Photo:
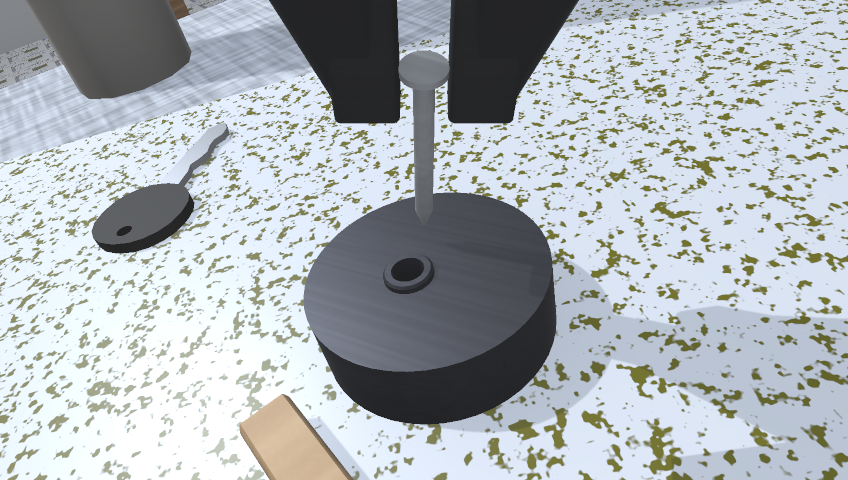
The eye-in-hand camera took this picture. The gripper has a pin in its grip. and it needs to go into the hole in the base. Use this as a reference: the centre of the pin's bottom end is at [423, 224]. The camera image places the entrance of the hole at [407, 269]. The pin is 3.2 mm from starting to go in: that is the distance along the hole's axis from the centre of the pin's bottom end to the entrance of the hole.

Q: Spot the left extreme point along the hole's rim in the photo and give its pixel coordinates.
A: [391, 273]

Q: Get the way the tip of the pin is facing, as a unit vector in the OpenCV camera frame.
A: [0.00, 0.57, 0.82]

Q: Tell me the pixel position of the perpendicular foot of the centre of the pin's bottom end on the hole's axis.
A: [403, 255]

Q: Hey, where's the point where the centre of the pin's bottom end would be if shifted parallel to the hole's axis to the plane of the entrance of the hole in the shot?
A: [427, 238]

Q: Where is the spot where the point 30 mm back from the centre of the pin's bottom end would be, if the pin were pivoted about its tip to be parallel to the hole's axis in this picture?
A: [383, 62]

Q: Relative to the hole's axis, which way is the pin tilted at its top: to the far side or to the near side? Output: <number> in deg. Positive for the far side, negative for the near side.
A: -17

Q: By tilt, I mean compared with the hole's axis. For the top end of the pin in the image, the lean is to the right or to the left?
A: right

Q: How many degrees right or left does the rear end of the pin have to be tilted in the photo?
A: 8° left.

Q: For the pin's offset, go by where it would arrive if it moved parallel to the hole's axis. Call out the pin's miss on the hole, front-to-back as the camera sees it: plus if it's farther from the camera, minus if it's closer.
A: +7 mm

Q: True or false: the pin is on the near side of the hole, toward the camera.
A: False
